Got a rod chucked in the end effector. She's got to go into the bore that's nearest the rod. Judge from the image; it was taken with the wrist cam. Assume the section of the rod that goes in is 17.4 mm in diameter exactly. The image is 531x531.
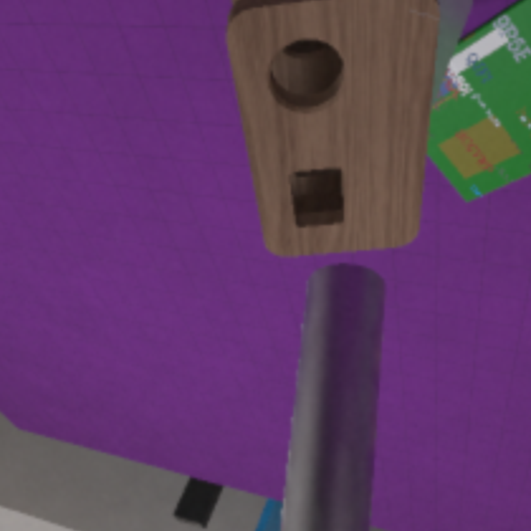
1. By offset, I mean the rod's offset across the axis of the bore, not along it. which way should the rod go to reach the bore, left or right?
left

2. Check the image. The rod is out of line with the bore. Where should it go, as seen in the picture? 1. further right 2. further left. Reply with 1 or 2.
2

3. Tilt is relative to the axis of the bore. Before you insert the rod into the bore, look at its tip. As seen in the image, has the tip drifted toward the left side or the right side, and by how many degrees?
The right side, 7 degrees

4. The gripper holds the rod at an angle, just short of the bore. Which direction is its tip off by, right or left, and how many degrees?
Right, 7 degrees

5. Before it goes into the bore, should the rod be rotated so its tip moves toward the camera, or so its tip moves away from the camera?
It should be rotated so its tip moves away from the camera.

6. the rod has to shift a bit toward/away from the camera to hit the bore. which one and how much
toward, 10.2 mm

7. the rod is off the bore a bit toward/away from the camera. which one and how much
away, 10.2 mm
